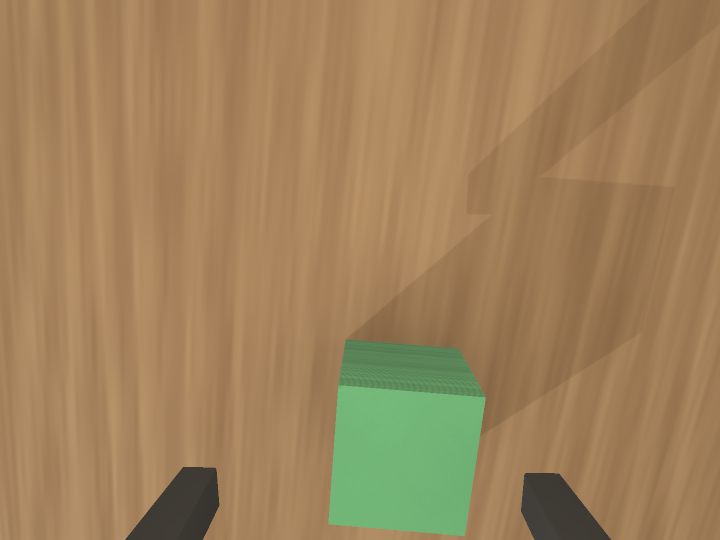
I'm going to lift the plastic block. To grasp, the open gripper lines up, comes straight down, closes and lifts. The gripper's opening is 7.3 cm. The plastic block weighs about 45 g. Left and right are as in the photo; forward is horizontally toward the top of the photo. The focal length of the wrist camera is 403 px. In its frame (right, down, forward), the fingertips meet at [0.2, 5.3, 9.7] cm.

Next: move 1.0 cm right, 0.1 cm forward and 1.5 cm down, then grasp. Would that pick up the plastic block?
Yes.

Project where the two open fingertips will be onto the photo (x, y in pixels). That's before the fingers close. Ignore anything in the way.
[273, 445] and [538, 450]

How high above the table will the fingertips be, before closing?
2.7 cm

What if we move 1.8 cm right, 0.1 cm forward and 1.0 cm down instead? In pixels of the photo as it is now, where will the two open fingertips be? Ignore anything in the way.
[300, 458] and [579, 463]
